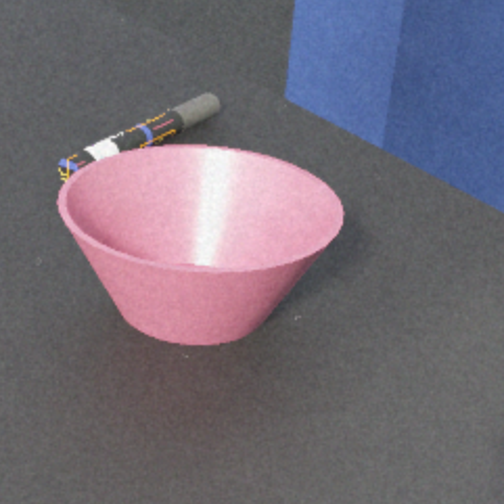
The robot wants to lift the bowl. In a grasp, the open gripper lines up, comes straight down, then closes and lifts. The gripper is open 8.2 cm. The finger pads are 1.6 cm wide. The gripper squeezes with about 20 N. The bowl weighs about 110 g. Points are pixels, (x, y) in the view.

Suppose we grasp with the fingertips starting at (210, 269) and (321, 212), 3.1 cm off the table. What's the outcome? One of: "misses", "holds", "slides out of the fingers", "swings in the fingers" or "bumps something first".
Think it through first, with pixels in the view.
Way in: clear.
The fingers overlap it by 2.3 cm from their tips.
Width at the pads: 2.3 cm
Once gripped, the pads press on it about 25° from head-on.
Weight: about 110 g
Center of mass: (194, 259), 5.5 cm horizontally from the middle of where it's gripped
That's more twist than the pads can resist.
Answer: swings in the fingers
